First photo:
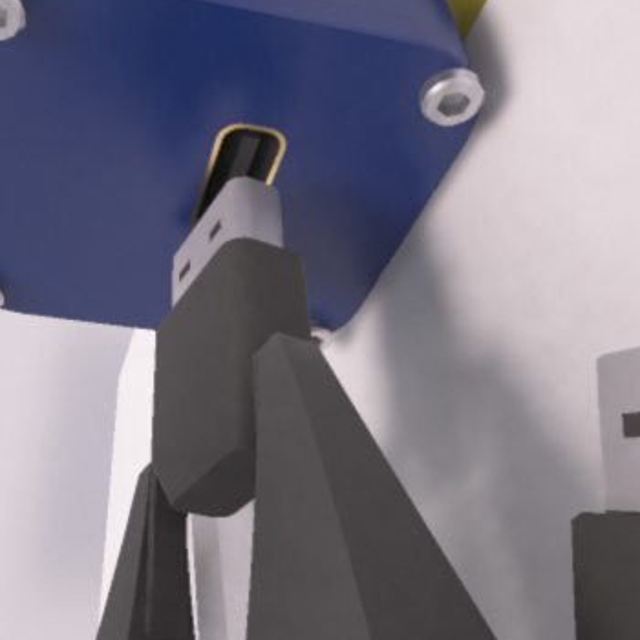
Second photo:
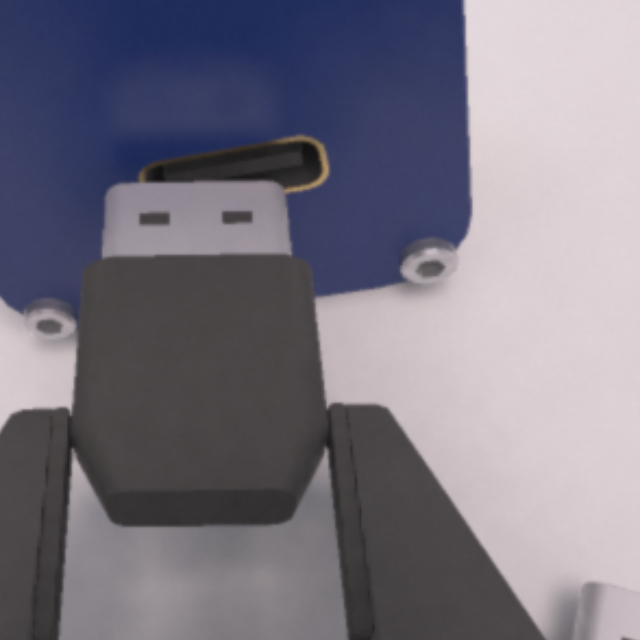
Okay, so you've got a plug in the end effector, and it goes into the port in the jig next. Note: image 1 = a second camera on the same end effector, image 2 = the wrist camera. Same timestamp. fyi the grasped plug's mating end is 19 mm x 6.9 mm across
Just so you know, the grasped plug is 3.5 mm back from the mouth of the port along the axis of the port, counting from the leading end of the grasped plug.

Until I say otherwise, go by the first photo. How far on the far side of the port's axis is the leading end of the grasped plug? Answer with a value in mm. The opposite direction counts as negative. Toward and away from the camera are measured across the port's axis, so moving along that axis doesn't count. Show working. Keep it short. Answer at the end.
The first photo: tip at (223, 228), port at (235, 186)
The second photo: tip at (195, 202), port at (233, 175)
Let g be the gap along the axis, d the offset away from the first photo's camera, and s the offset to the right in the first photo
s ≈ -1.6 mm
In the first photo it looks 5.2 mm out along the axis: 0.71 g + 0.7 d + 0.01 s = 5.2
In the second photo it looks -4.2 mm across the axis (right is positive): -0.9 d + 0.43 s = -4.2
Solving: g = 3.5 mm, d = 3.9 mm
Answer: 3.9

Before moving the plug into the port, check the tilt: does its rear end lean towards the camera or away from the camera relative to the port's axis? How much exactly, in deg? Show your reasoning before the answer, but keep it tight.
Tip at (223, 228)
30 mm back along its center line: (229, 445)
If it were straight, that would be at (229, 445)
The difference has a component of 0.0 px away from the camera
At about 4.49 px/mm, that's 0.0 / 4.49 = 0.0 mm
Its rear end leans asin(0.0 / 30) = 0° that way
Answer: 0 degrees

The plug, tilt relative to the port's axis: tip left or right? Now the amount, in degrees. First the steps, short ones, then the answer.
Tip at (223, 228)
30 mm back along its center line: (229, 445)
If it were straight, that would be at (229, 445)
The difference has a component of 0.0 px right
At about 9.71 px/mm, that's 0.0 / 9.71 = 0.0 mm
Its rear end leans asin(0.0 / 30) = 0° that way
Answer: 0 degrees

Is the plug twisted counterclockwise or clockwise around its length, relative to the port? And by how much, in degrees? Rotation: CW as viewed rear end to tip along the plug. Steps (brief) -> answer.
Across its tip, its midline runs from (199, 220) to (247, 235)
Matched to the port, that would run from (197, 224) to (250, 232)
So it's rolled about 13° clockwise
Answer: clockwise, 13 degrees

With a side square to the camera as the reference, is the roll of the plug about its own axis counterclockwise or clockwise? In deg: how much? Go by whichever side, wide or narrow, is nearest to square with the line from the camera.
clockwise, 28 degrees
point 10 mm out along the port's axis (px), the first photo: (237, 246)
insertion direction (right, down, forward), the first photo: [-0.01, -0.77, 0.64]
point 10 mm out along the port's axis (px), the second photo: (237, 246)
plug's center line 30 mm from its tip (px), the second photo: (200, 460)
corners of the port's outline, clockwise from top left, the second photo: (139, 168), (316, 136), (325, 181), (156, 210)
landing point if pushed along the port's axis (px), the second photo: (195, 178)
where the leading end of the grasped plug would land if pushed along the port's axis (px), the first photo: (223, 207)
